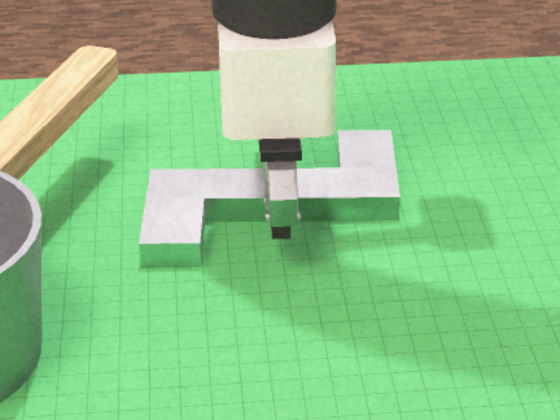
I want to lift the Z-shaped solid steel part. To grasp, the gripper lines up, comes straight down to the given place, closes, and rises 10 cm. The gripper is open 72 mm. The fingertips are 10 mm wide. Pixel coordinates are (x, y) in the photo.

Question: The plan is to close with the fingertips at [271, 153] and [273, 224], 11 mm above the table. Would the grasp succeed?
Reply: Yes.
